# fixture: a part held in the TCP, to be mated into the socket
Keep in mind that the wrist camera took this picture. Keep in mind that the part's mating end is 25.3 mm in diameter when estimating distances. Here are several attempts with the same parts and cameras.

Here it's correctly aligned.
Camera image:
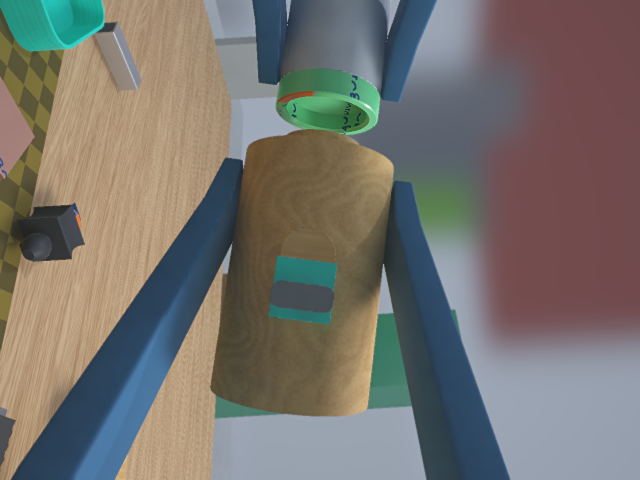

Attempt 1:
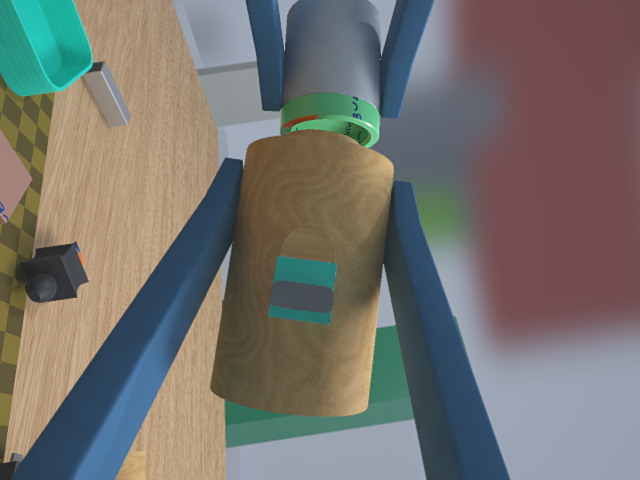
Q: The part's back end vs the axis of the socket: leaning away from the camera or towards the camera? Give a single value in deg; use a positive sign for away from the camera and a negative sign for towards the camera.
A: 2

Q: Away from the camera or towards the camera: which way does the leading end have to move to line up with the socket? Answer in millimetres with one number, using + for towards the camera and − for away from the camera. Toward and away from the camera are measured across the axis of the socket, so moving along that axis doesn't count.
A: -6.0

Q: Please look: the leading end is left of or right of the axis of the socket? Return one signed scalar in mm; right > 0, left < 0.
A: -2.1

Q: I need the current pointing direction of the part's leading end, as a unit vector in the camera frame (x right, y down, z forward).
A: [0.13, -0.98, 0.13]
